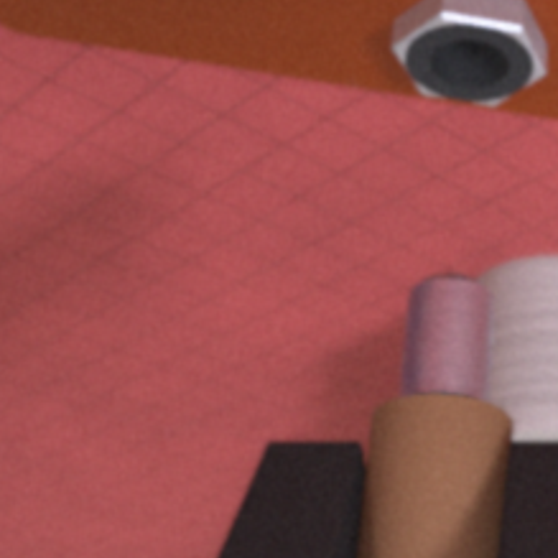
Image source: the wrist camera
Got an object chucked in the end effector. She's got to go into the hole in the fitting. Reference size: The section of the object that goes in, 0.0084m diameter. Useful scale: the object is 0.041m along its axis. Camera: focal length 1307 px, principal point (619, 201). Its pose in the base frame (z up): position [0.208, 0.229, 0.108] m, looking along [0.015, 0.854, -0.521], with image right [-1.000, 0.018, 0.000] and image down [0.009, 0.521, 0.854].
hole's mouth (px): (469, 64)
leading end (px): (452, 287)
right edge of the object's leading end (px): (482, 289)
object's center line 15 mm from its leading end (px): (441, 432)
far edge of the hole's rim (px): (467, 87)
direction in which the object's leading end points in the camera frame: [0.00, -0.85, 0.52]
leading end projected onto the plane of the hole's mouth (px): (469, 63)
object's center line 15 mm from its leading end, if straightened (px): (441, 432)
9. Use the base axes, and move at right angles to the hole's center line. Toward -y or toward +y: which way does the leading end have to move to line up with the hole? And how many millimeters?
0.1 mm +y
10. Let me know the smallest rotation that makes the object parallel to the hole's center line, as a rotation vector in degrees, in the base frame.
[0, 0, 0]
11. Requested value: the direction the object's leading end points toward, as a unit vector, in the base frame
[0.00, 0.00, -1.00]
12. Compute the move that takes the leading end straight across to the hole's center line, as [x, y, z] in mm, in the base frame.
[0.0, 0.1, 0.0]
